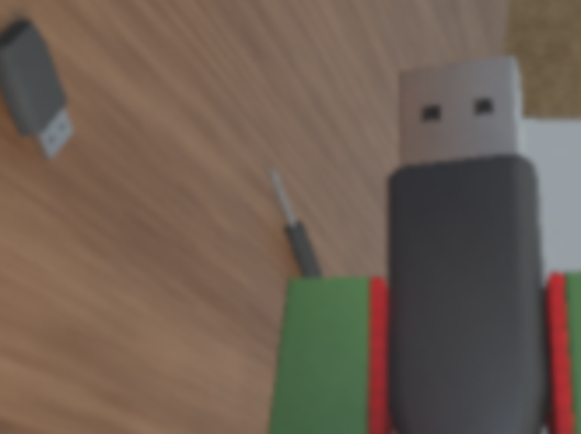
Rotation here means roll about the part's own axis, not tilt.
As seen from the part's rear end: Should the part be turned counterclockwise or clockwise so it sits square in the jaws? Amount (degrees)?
Clockwise, 10°
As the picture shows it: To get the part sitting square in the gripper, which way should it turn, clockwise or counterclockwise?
Clockwise
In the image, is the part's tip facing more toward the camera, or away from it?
Away
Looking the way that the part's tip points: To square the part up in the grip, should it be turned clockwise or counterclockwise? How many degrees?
Clockwise, 10°
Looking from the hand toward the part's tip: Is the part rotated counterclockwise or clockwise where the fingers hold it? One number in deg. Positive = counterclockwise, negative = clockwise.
10
